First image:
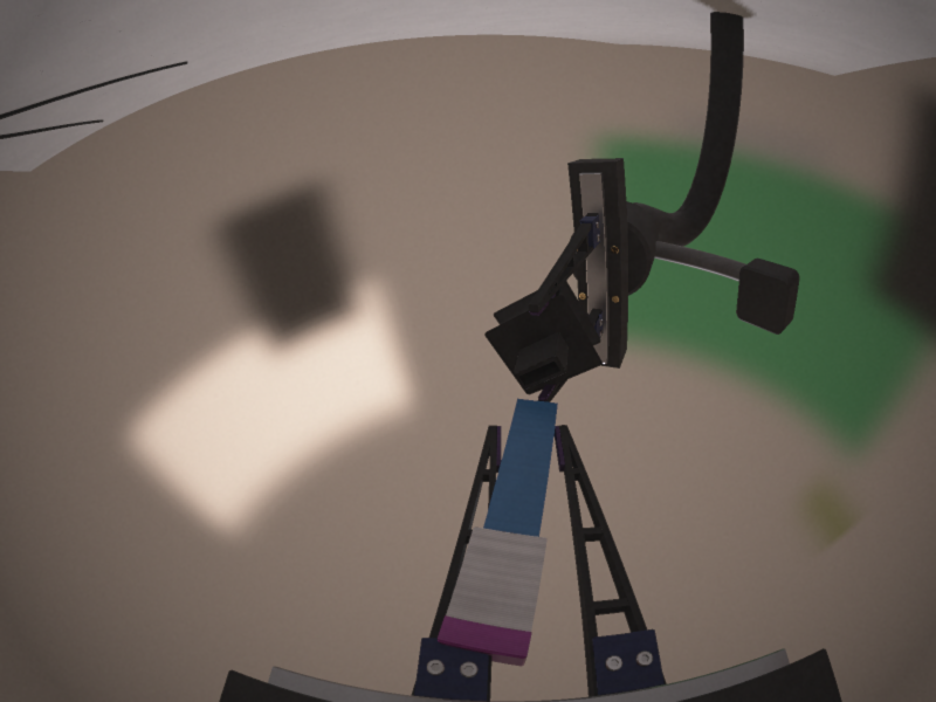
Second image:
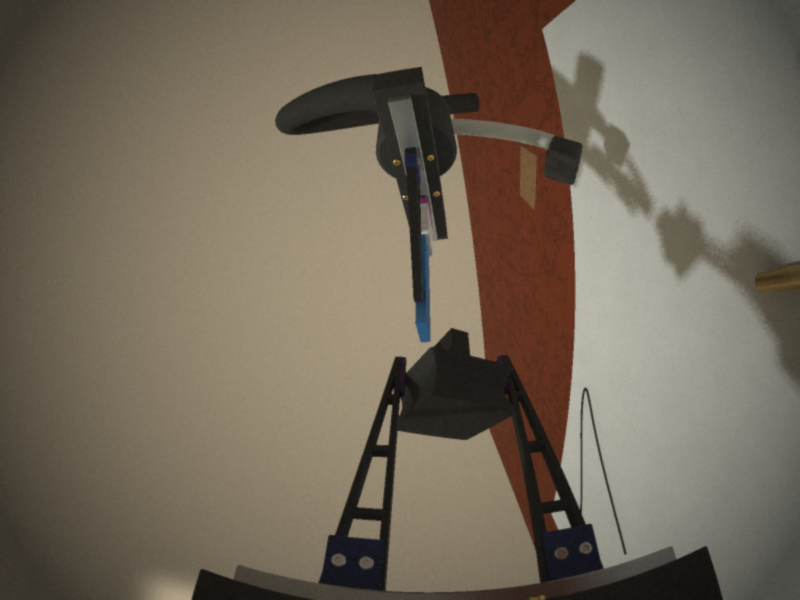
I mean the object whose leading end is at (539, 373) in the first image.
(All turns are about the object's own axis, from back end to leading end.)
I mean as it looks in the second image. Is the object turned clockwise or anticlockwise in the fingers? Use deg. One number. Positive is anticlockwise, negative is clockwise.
-26.1

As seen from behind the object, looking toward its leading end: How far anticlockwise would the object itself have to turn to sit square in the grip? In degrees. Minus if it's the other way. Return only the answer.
26.1
